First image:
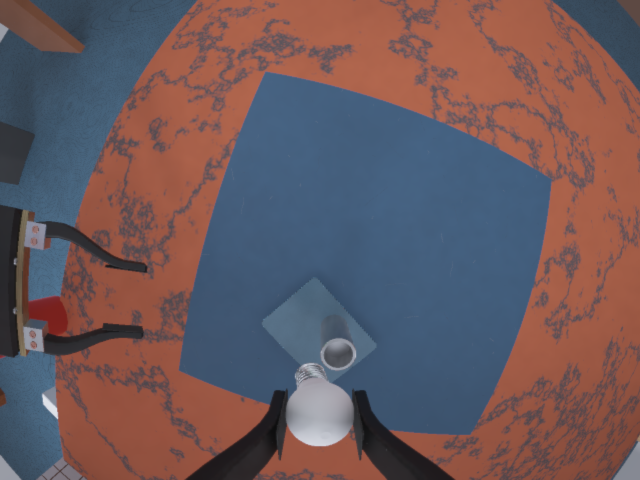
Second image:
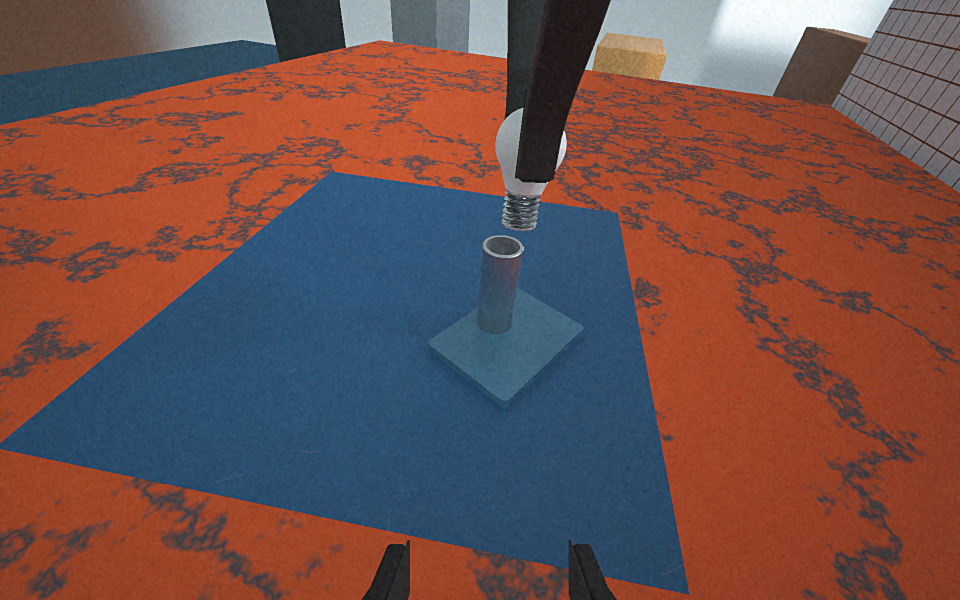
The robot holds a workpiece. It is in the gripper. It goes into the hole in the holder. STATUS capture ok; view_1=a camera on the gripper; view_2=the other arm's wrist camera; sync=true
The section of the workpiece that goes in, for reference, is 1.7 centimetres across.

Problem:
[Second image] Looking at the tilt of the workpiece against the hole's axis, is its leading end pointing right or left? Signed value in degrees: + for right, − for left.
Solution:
-1
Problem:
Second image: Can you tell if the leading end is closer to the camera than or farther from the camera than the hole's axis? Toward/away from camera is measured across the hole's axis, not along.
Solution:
closer
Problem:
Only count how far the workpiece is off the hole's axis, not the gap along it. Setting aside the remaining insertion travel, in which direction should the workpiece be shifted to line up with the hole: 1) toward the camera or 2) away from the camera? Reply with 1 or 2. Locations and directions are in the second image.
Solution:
2
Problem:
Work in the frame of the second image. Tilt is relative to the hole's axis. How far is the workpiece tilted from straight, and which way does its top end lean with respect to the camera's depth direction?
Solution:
9 degrees, top end away from the camera
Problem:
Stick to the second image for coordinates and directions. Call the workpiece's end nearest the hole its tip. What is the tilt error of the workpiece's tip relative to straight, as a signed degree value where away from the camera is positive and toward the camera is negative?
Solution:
-9°
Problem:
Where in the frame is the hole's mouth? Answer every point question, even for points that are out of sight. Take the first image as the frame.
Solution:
(338, 355)
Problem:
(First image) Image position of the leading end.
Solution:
(310, 374)
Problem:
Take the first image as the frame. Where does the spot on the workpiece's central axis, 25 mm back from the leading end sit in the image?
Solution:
(316, 400)
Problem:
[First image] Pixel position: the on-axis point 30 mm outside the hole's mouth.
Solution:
(341, 377)
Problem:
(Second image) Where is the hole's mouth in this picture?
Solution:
(503, 245)
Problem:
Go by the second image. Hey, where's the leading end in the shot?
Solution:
(518, 225)
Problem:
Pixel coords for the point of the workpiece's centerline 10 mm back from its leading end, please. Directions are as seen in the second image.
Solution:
(521, 204)
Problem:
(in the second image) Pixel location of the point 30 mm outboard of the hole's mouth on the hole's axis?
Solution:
(509, 194)
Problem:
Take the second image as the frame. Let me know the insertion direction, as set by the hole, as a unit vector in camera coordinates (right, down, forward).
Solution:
[-0.08, 0.76, 0.65]
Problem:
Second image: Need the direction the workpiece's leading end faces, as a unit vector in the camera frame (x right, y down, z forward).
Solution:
[-0.11, 0.85, 0.52]
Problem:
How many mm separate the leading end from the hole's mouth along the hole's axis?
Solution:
22.3 mm
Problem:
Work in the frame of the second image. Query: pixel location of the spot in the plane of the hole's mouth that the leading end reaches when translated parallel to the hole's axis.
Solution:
(512, 263)
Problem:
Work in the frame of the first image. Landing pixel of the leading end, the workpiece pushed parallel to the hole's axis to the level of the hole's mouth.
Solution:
(311, 358)
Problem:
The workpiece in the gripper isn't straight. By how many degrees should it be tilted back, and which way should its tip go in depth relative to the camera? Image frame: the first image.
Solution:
3°, tip away from the camera
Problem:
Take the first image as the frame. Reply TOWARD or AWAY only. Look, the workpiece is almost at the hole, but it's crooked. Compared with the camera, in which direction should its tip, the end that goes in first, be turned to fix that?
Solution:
AWAY
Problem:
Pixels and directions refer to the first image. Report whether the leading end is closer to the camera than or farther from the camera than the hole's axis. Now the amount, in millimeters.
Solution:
1.7 mm farther
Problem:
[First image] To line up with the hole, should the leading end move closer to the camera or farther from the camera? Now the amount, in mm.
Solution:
1.7 mm closer
